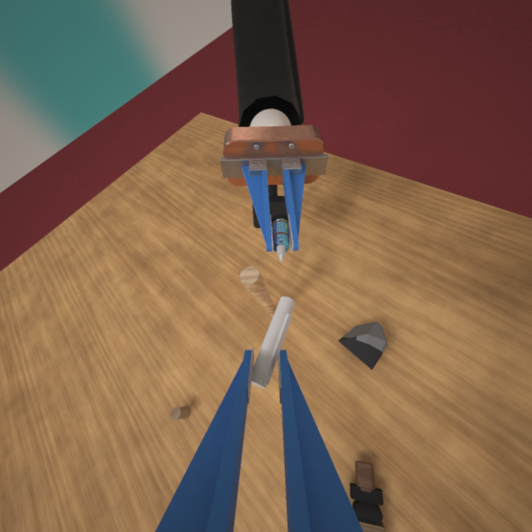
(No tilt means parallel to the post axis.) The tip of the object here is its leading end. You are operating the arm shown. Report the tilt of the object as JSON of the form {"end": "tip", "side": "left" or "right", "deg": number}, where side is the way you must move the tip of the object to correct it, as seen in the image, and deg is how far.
{"end": "tip", "side": "left", "deg": 21}
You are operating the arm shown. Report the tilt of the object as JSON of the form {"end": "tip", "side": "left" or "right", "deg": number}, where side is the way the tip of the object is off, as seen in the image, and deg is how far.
{"end": "tip", "side": "right", "deg": 21}
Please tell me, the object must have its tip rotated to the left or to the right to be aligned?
To the left.
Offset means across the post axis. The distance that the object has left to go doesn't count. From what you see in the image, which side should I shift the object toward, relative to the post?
The left
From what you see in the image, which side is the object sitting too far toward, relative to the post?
The right
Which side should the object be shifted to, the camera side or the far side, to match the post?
The camera side, 5.1 mm.
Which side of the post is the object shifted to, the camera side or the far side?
The far side, 5.1 mm.
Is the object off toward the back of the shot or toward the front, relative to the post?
Toward the back
